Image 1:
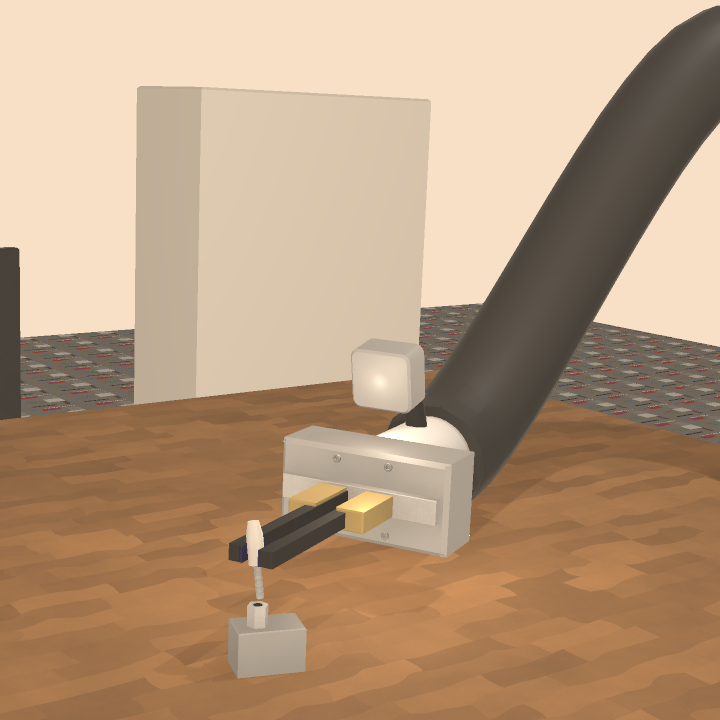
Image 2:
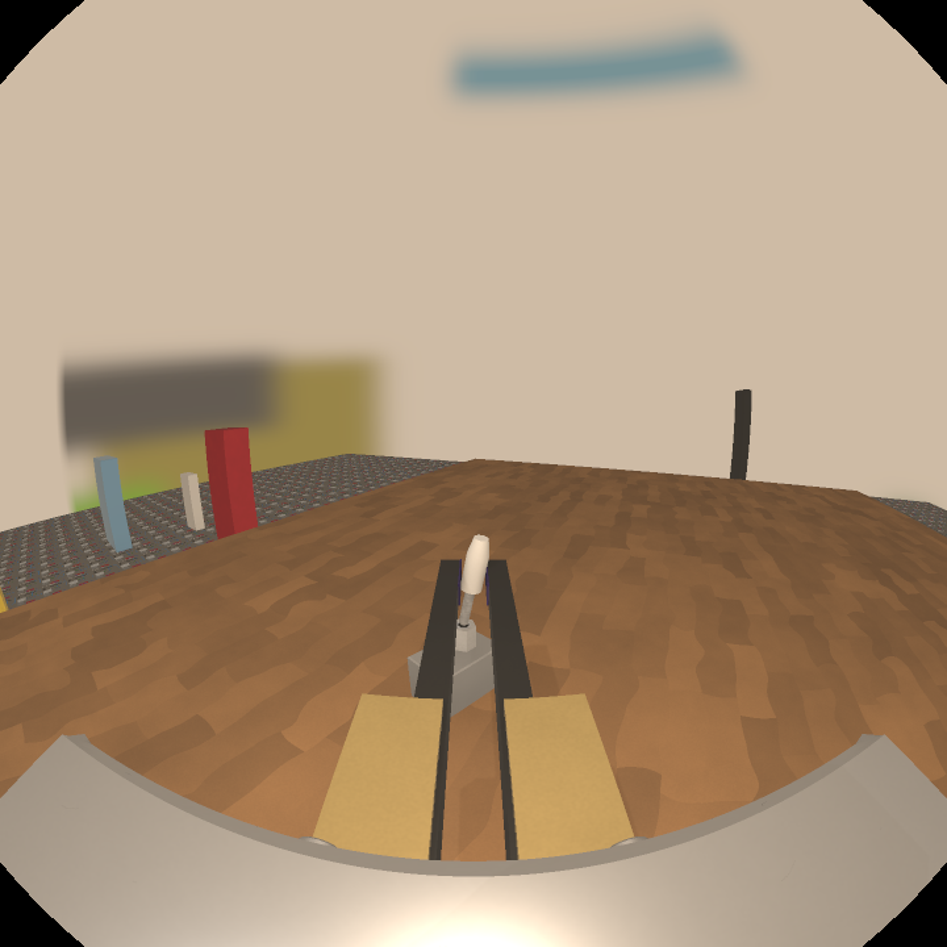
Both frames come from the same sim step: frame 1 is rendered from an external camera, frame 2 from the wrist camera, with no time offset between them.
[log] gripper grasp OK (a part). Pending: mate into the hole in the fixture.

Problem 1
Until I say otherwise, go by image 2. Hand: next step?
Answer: Swing the part's upper end 10° to the left and 4° away from the viewer, pivoting on its bottom. Shift the part 2.4 mm away from the viewer. Then slide it straight in.
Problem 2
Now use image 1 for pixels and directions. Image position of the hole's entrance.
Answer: (257, 604)
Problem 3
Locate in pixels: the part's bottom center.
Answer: (260, 599)
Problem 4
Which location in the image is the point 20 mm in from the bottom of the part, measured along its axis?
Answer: (256, 560)
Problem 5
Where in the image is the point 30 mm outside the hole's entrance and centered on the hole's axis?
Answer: (259, 548)
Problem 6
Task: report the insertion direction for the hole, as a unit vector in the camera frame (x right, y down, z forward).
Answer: [-0.04, 0.98, 0.19]
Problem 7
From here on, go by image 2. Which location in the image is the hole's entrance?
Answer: (463, 624)
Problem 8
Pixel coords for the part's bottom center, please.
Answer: (463, 623)
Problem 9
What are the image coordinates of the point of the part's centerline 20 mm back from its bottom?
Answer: (471, 584)
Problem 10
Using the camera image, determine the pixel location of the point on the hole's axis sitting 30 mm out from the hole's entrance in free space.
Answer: (462, 561)
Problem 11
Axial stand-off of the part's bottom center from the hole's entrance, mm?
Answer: 2.3 mm
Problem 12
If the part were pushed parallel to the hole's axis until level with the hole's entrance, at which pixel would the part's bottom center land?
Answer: (463, 627)
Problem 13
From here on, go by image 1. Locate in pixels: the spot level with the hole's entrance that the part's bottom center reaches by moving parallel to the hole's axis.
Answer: (260, 603)
